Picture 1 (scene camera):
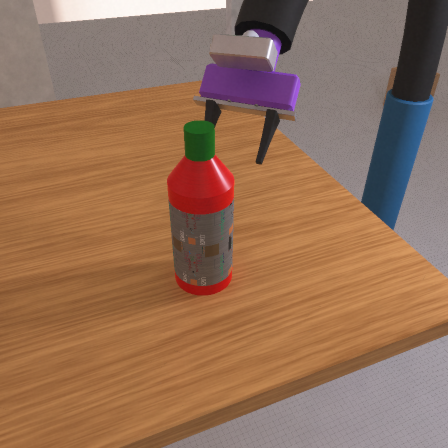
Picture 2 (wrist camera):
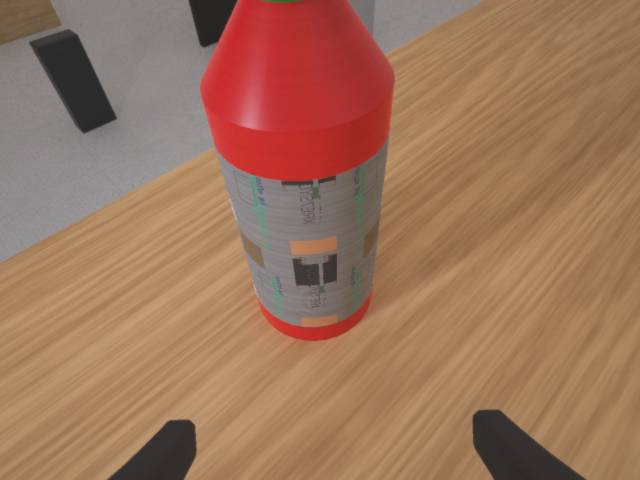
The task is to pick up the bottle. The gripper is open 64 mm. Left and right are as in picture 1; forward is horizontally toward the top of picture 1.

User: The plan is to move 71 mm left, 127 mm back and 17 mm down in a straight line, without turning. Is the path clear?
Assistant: No.
